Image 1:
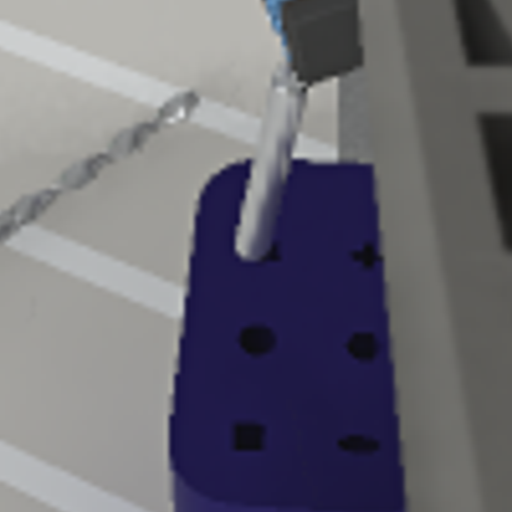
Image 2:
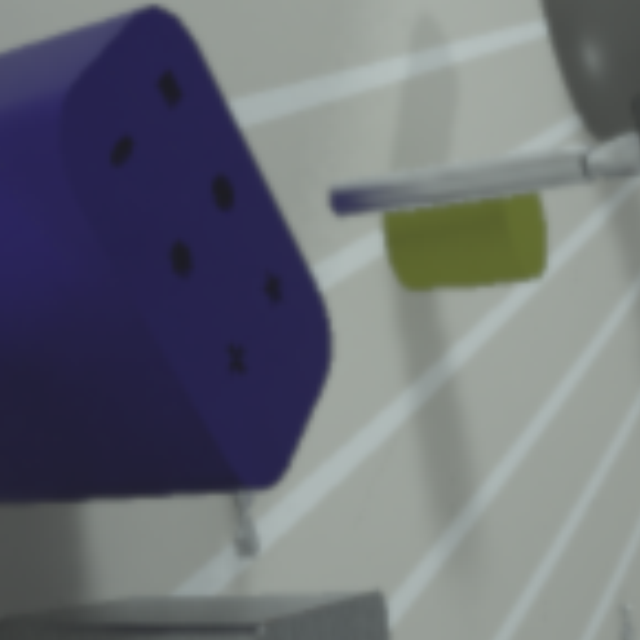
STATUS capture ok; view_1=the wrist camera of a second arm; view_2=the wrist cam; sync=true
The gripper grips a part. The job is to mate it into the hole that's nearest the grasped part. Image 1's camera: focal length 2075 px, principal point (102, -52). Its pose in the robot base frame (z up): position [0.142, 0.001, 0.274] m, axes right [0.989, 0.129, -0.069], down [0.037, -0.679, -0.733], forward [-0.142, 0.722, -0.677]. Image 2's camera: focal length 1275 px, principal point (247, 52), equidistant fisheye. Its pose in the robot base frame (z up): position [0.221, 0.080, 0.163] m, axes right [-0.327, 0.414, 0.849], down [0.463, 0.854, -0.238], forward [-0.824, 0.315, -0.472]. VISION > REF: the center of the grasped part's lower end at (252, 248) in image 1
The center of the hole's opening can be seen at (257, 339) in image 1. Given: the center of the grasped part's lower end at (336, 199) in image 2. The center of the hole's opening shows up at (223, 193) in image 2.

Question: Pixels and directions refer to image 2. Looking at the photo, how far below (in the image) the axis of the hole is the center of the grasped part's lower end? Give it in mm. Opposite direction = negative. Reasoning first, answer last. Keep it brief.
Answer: Leading end at (336, 199), hole at (223, 193)
Gap along the axis ≈ 10.3 mm
Pushed straight in, it lands at (241, 219)
Its miss has a component of 29.2 px down in the image
Scale that way ≈ 10.51 px/mm
Offset = 29.2 / 10.51 = 2.8 mm
=> +2.8
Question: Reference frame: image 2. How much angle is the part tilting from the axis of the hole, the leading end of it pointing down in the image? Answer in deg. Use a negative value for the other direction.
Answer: -3
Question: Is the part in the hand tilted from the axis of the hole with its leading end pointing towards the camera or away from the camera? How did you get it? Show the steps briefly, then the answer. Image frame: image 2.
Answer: If it were straight, the part would be seen about 64° from end-on
It's seen about 56° from end-on
Its tail end leans 64 - 56 = 8° towards the camera, so its leading end points away from the camera
=> away
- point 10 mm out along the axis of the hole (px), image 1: (255, 278)
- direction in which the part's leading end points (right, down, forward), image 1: [-0.09, 0.70, 0.71]
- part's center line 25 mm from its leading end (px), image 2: (585, 163)
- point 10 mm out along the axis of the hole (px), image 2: (316, 172)
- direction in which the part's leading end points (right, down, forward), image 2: [-0.78, 0.18, 0.60]
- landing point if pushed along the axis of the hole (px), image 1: (254, 311)
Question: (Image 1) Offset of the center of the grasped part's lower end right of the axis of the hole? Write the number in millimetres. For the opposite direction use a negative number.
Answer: -0.3
